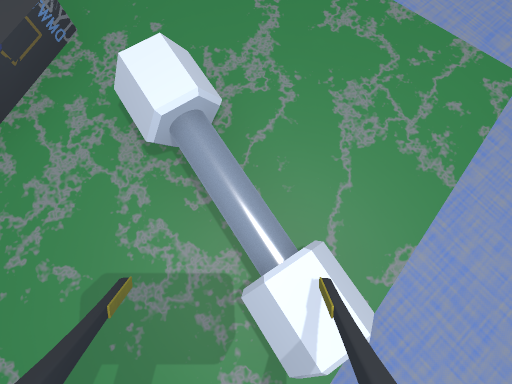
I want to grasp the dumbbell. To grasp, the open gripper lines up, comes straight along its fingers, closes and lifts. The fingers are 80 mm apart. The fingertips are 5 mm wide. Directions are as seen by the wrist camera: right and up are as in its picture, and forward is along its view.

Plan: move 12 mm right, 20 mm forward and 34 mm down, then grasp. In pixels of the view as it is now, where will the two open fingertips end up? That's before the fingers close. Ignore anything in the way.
(172, 339) and (334, 339)

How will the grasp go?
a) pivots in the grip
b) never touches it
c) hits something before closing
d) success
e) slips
c

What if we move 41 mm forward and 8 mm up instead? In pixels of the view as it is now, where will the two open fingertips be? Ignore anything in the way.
(161, 247) and (304, 247)

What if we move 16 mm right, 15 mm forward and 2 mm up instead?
(178, 268) and (346, 268)

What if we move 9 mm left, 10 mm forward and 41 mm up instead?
(121, 185) and (295, 186)

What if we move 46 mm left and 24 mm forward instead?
(59, 267) and (218, 268)

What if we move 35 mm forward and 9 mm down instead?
(157, 279) and (306, 279)

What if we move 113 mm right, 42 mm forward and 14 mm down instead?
(363, 285) and (504, 286)

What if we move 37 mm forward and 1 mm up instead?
(159, 260) and (305, 261)
